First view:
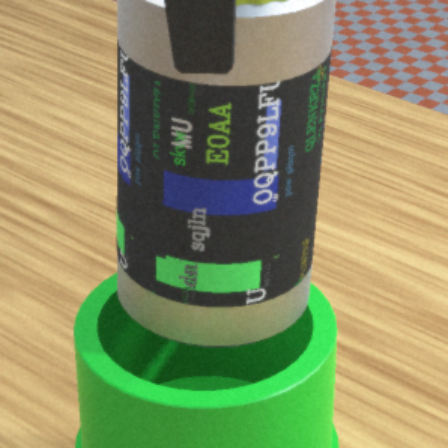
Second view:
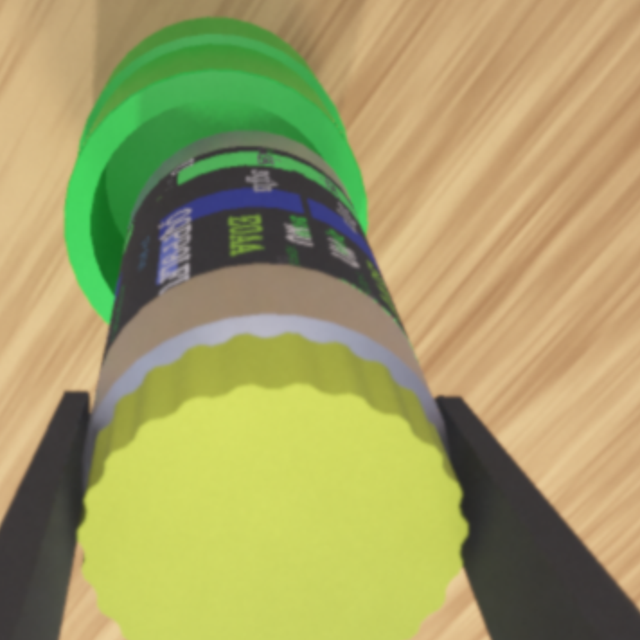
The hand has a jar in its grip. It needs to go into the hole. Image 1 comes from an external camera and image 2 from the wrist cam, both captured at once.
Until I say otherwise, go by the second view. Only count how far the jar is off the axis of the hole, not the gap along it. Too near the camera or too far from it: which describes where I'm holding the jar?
Too far from it.

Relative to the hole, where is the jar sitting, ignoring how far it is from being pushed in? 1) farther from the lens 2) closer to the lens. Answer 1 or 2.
1

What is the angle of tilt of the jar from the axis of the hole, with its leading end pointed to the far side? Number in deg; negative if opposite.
-3

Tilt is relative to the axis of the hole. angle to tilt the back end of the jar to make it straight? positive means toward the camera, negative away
+3°
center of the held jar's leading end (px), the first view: [212, 293]
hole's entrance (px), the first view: [205, 322]
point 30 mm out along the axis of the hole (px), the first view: [203, 216]
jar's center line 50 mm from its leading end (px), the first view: [221, 112]
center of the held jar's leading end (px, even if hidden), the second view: [241, 243]
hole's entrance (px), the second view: [215, 230]
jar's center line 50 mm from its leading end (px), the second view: [252, 357]
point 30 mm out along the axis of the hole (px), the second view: [217, 281]
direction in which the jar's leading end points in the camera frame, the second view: [0.02, -0.52, 0.85]
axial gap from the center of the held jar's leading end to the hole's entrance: 4.7 mm
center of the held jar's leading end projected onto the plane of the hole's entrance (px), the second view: [240, 236]
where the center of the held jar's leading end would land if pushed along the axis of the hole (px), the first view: [213, 309]

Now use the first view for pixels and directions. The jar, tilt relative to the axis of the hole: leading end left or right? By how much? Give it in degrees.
left, 3°

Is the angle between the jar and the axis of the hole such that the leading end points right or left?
left
